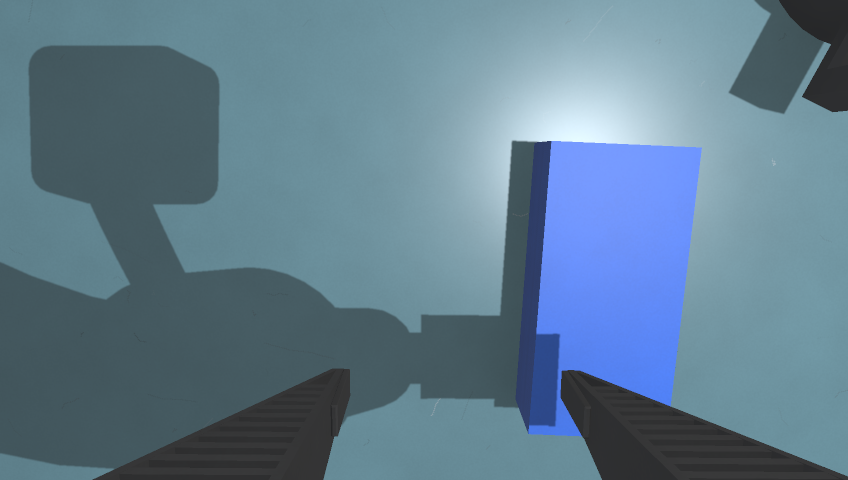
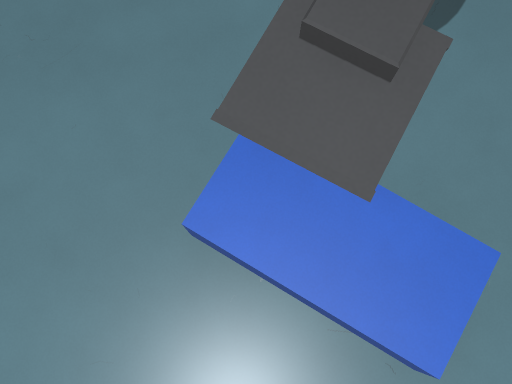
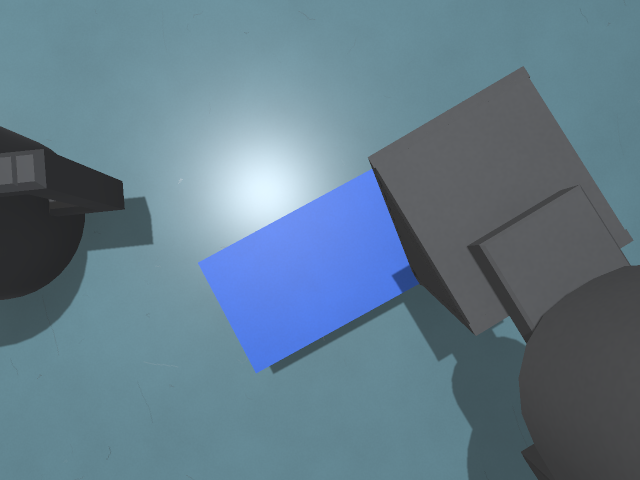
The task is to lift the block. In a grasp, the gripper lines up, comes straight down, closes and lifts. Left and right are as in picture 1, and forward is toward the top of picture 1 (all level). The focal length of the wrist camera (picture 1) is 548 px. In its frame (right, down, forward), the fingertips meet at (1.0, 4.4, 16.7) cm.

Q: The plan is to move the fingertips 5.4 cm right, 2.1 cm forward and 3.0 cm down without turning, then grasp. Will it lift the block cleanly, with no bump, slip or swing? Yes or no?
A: Yes

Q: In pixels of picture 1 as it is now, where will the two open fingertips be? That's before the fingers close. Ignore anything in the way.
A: (513, 290) and (695, 291)

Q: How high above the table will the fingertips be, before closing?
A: 2.2 cm

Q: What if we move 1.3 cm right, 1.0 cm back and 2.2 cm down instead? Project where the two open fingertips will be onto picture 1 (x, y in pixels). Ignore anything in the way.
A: (397, 383) and (582, 385)

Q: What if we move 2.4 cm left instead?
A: (271, 382) and (481, 383)
